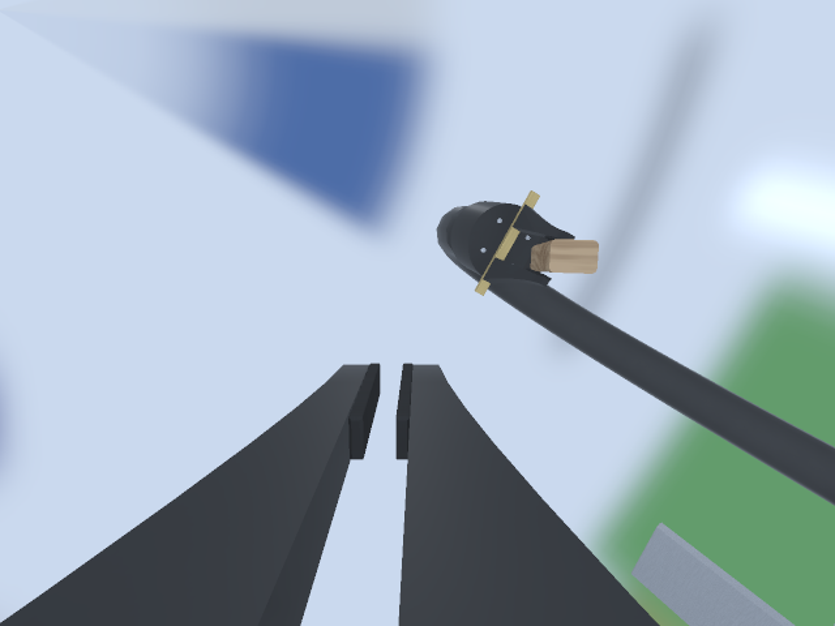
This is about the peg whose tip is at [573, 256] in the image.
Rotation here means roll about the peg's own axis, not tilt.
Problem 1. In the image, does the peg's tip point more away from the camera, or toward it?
toward
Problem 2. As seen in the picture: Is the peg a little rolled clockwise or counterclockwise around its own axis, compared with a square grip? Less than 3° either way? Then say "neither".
counterclockwise
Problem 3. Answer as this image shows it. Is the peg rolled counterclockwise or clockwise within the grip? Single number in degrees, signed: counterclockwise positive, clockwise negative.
27
